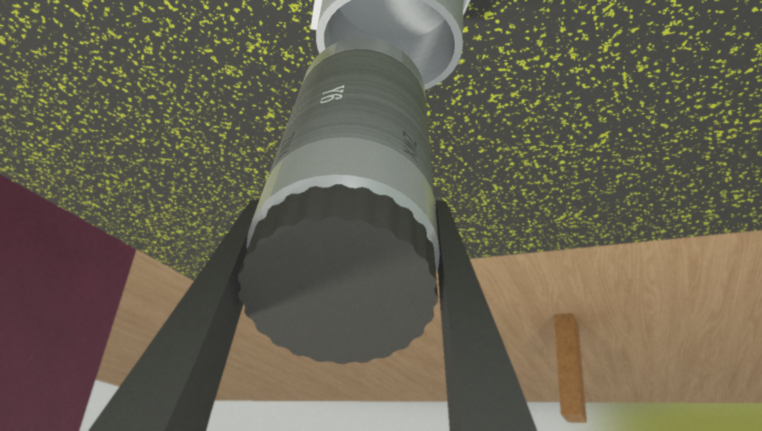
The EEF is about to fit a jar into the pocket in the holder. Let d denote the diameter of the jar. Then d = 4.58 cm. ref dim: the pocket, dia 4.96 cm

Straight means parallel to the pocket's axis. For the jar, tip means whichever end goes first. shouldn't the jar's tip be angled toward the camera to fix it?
yes
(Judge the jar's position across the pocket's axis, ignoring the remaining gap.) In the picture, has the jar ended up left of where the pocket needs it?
Yes
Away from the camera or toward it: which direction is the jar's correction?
Toward the camera.
